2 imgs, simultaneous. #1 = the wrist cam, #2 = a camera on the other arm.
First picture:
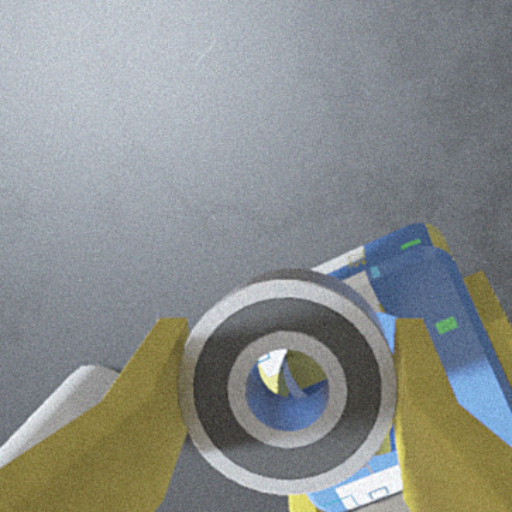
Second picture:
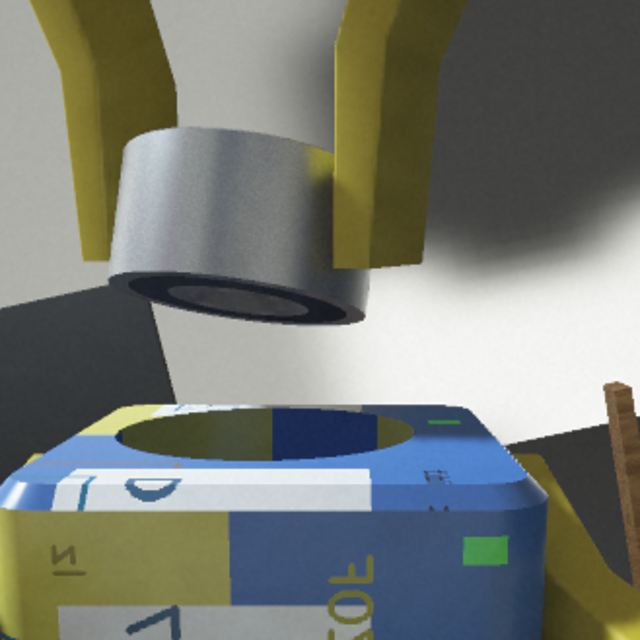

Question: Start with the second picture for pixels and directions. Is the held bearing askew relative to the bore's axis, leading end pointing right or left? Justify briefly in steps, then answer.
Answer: Leading end at [238, 301]
10 mm back along its center line: [247, 235]
If it were straight, that would be at [237, 232]
The difference has a component of 9.6 px right
At about 6.84 px/mm, that's 9.6 / 6.84 = 1.4 mm
Its rear end leans asin(1.4 / 10) = 8° that way, so its leading end points left
Answer: Left
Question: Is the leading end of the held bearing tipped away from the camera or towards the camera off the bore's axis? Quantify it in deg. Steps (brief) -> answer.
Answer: If it were straight, the held bearing would be seen about 88° from end-on
It's seen about 99° from end-on
Its rear end leans 99 - 88 = 11° away from the camera, so its leading end points towards the camera
Answer: 11 degrees towards
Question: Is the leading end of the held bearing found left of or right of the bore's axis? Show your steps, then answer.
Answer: Leading end at [238, 301], bore at [267, 430]
Gap along the axis ≈ 15.9 mm
Pushed straight in, it lands at [241, 408]
Its miss has a component of 25.4 px left
Scale that way ≈ 7.13 px/mm
Offset = 25.4 / 7.13 = 3.6 mm
Answer: Left
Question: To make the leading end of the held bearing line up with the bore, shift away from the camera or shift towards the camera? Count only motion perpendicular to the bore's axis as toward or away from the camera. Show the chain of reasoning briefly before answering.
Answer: The second picture: leading end at [238, 301], bore at [267, 430]
The first picture: leading end at [294, 363], bore at [360, 387]
Let g be the gap along the axis, d the offset away from the second picture's camera, and s the offset to the right in the second picture
s ≈ -3.6 mm
In the second picture it looks 19.1 mm out along the axis: 0.98 g + 0.17 d = 19.1
In the first picture it looks -5.1 mm out along the axis: 0.5 g - 0.75 d - 0.44 s = -5.1
Solving: g = 16.1 mm, d = 19.6 mm
Answer: Towards
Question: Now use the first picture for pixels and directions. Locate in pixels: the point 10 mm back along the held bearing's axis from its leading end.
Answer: [291, 376]
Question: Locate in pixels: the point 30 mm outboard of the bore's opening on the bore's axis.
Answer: [362, 468]
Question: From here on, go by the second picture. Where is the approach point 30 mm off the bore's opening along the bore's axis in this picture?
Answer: [263, 192]
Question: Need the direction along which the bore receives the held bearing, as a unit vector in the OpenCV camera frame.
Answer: [0.00, 0.98, 0.19]
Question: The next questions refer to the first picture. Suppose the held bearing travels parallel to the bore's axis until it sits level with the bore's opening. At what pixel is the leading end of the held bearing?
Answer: [300, 329]
